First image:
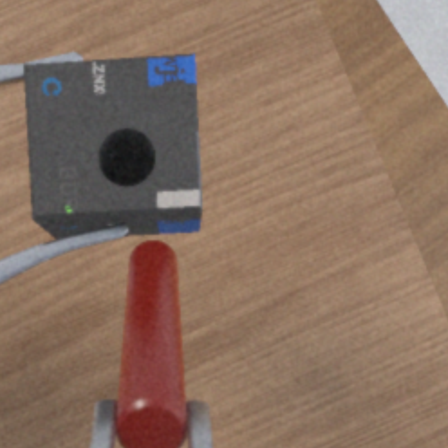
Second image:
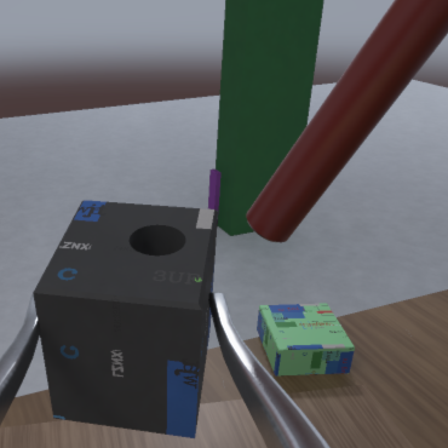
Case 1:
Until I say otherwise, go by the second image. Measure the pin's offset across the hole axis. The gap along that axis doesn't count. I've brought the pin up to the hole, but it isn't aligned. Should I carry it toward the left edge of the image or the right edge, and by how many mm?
The left edge, 30 mm
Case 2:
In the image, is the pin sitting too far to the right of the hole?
Yes
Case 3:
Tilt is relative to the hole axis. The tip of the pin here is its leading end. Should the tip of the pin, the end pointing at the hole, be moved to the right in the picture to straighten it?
Yes
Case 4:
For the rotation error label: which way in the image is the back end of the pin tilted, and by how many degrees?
Right, 26°
